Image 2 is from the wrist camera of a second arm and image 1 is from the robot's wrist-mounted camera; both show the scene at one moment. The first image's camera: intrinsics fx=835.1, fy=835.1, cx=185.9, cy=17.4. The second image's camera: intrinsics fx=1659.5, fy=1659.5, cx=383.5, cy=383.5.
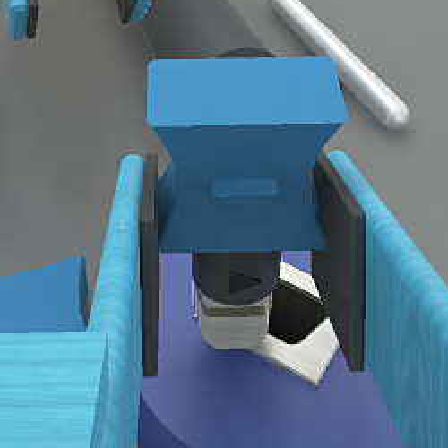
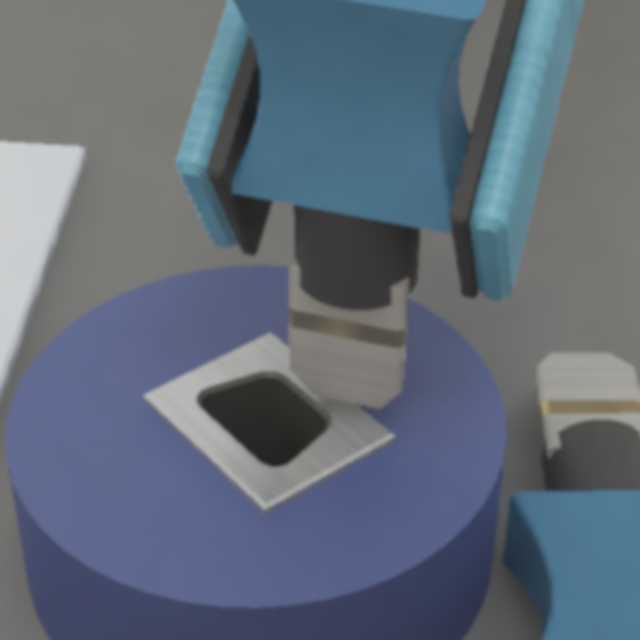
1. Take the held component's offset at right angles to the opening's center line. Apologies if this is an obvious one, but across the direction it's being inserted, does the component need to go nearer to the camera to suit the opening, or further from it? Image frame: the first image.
further
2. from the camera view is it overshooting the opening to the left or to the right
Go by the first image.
to the left
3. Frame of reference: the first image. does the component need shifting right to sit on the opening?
yes
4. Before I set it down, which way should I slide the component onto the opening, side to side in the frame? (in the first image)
Right
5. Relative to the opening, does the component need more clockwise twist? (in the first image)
Yes.
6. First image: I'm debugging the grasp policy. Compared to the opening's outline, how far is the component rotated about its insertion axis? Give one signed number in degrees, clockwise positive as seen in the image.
-34°
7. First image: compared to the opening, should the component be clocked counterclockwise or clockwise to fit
clockwise
